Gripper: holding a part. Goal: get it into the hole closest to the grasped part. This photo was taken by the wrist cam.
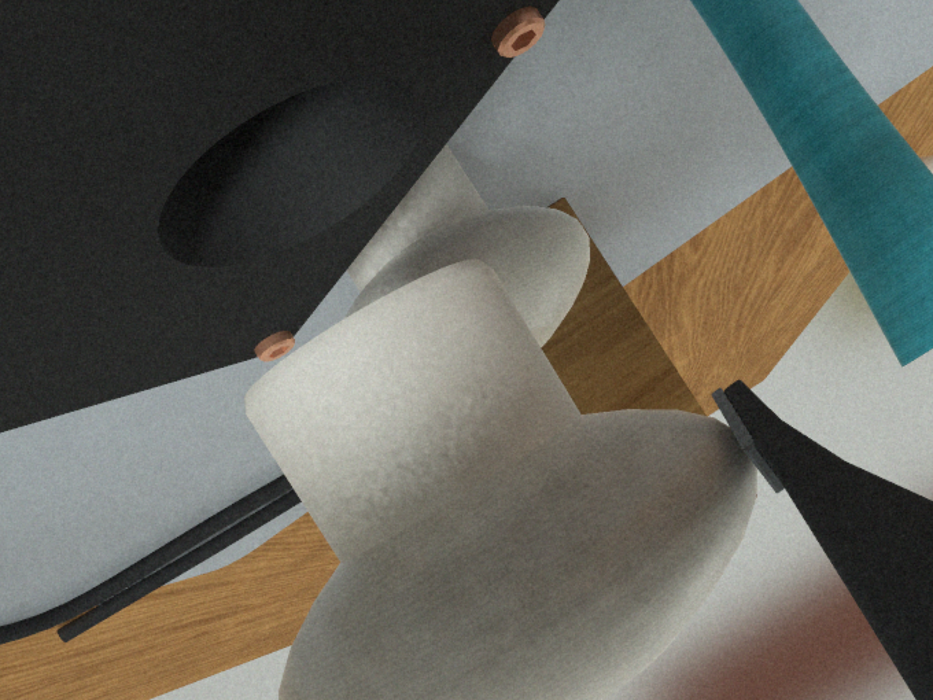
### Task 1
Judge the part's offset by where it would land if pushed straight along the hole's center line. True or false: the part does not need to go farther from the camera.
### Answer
False
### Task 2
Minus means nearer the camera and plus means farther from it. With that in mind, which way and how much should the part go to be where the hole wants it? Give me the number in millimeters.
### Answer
+6.0 mm
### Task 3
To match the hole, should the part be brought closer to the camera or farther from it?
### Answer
Farther
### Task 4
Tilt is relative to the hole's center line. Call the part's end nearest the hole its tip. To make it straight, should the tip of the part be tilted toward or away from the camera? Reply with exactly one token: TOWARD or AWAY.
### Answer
AWAY
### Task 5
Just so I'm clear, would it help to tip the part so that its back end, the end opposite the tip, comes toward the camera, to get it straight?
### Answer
Yes
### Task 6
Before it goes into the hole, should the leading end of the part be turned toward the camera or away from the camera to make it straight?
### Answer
away
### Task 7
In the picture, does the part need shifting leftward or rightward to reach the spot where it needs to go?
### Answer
It needs shifting rightward.
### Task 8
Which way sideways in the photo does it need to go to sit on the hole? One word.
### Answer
right
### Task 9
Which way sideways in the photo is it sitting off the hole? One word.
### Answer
left
